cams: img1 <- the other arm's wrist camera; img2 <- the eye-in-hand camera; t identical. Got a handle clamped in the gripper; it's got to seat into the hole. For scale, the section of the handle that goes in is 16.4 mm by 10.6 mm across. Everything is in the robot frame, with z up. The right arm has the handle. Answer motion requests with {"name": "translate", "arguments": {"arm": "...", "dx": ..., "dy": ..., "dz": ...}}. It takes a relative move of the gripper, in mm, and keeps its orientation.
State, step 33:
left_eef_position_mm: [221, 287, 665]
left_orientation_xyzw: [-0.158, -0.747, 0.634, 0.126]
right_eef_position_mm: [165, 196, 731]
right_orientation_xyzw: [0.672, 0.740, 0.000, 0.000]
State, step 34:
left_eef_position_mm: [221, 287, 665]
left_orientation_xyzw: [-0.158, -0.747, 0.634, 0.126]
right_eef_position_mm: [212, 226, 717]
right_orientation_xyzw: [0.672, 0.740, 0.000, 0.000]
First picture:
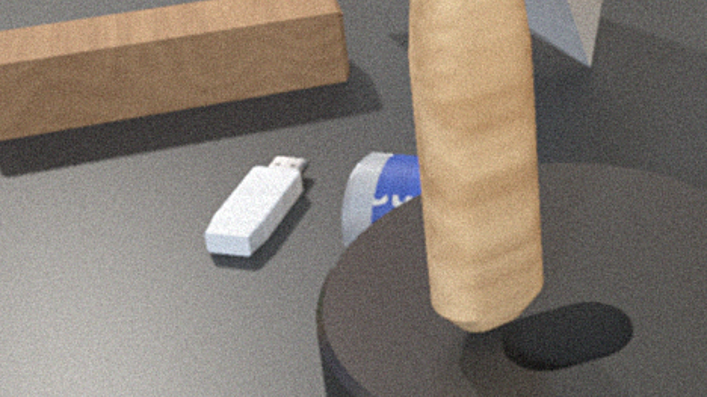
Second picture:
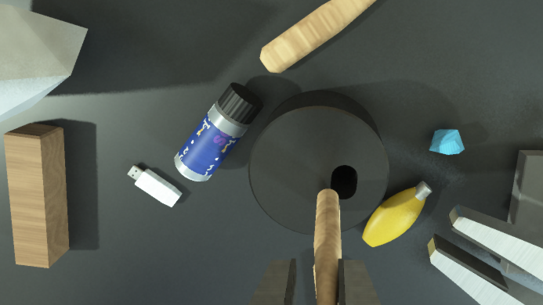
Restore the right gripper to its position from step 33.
{"name": "translate", "arguments": {"arm": "right", "dx": -47, "dy": -30, "dz": 14}}
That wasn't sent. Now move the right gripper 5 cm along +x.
{"name": "translate", "arguments": {"arm": "right", "dx": 50, "dy": 0, "dz": 0}}
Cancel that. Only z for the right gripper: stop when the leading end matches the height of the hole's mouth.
{"name": "translate", "arguments": {"arm": "right", "dx": 0, "dy": 0, "dz": -2}}
